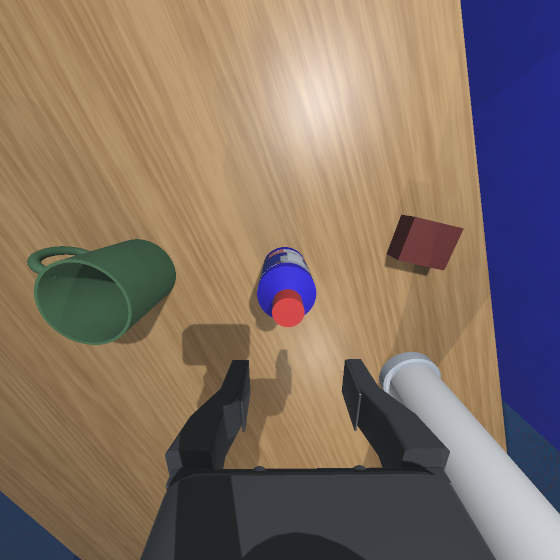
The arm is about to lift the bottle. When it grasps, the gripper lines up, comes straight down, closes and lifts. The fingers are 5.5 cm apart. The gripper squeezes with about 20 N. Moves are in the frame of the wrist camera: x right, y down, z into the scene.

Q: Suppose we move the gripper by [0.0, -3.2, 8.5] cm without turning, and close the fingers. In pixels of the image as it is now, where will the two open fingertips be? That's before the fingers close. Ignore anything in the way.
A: [261, 306] and [319, 306]

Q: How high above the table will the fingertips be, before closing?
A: 11.5 cm

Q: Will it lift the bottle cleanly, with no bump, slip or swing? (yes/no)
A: yes

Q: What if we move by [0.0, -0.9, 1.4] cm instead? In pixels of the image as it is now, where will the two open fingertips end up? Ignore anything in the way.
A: [252, 354] and [337, 353]

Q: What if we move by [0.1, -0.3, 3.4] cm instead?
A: [257, 353] and [332, 353]

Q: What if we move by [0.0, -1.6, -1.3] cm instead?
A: [246, 355] and [349, 354]

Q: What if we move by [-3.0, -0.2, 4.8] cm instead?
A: [219, 349] and [289, 349]

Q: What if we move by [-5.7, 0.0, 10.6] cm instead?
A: [207, 335] and [261, 334]

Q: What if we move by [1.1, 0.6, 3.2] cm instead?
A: [270, 367] and [346, 366]

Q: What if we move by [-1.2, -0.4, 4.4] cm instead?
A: [241, 347] and [312, 347]
